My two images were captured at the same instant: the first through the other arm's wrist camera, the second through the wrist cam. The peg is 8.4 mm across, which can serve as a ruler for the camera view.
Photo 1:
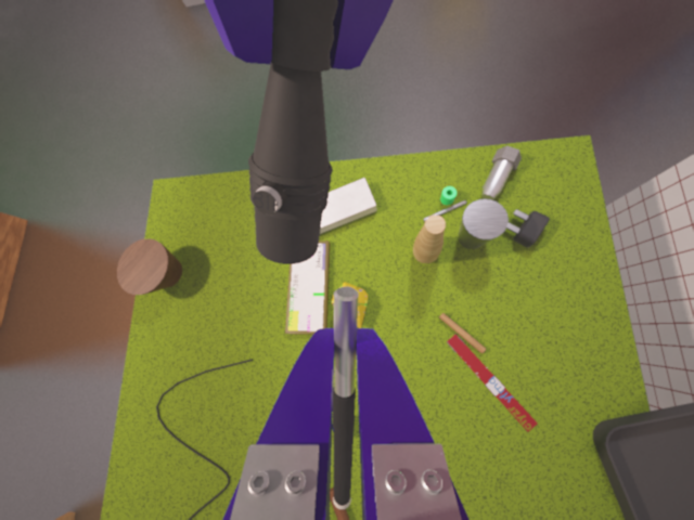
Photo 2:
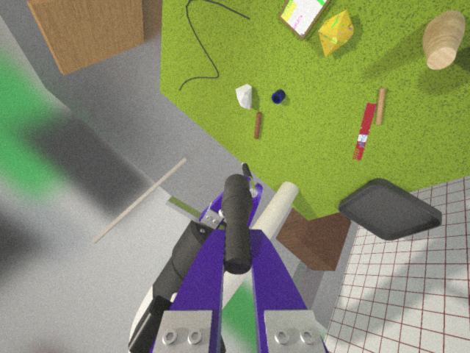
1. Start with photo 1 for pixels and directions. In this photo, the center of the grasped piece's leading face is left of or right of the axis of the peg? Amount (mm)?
19 mm left
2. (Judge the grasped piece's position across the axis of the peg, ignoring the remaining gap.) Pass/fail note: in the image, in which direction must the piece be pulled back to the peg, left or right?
Right
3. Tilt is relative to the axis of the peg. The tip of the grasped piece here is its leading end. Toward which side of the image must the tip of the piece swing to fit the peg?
Right
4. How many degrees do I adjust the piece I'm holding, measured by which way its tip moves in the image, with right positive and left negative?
7°
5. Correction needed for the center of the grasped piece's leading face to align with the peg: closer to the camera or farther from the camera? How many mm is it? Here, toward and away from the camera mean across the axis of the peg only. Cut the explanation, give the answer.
5 mm closer
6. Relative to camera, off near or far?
Far
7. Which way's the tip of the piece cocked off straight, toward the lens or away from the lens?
Away
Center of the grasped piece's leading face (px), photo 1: (287, 243)
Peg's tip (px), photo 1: (346, 291)
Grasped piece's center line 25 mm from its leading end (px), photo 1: (291, 172)
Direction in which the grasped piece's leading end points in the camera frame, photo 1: [-0.17, 0.72, 0.67]
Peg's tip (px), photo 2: (252, 193)
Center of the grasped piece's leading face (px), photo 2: (236, 184)
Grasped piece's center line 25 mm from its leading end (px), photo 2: (237, 204)
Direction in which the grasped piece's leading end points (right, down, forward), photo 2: [0.00, -0.51, 0.86]
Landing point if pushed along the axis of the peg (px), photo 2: (236, 179)
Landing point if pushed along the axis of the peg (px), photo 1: (291, 286)
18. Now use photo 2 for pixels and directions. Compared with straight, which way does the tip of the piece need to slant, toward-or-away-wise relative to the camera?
Away from the camera
